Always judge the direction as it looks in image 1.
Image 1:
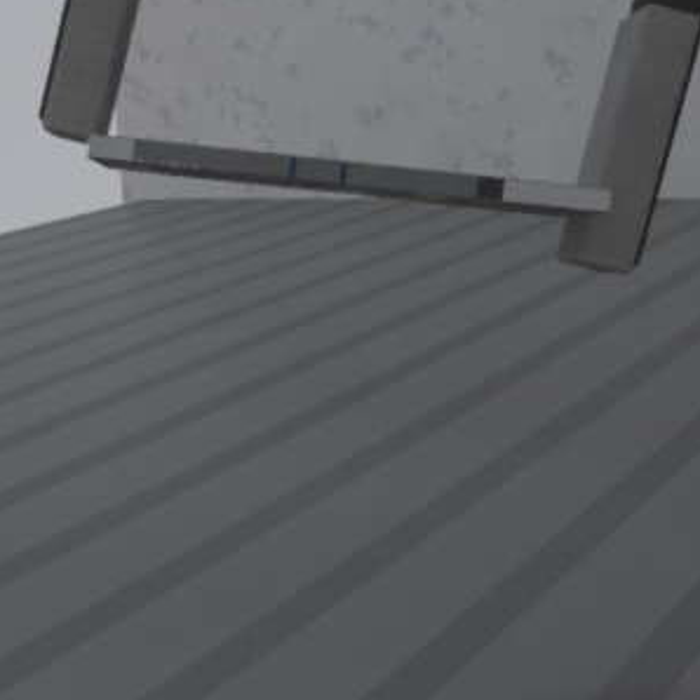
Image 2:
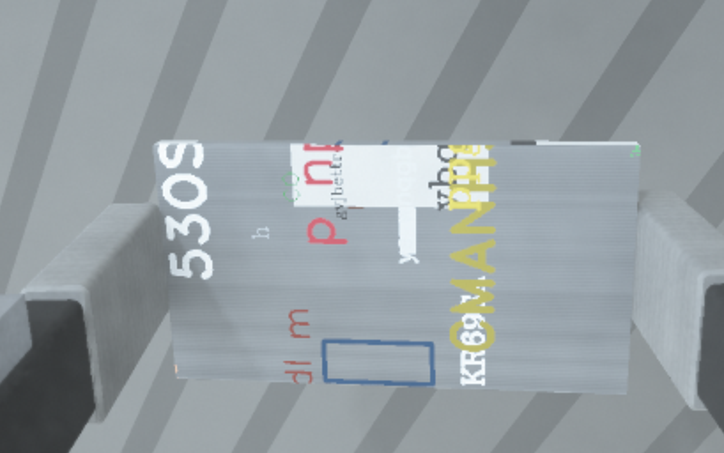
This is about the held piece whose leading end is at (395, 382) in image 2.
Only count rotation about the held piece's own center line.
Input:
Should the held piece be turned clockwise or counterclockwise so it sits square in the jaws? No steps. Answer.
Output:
clockwise
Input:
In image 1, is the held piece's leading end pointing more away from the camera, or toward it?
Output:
toward
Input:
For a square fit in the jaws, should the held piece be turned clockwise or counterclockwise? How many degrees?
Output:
clockwise, 8°
